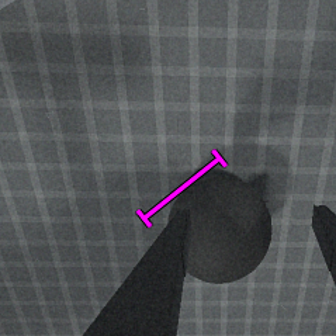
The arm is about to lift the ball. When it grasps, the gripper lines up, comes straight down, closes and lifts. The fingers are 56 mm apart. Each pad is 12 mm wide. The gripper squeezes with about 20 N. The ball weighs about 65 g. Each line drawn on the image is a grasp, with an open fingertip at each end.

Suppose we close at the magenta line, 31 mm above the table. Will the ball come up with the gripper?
No.
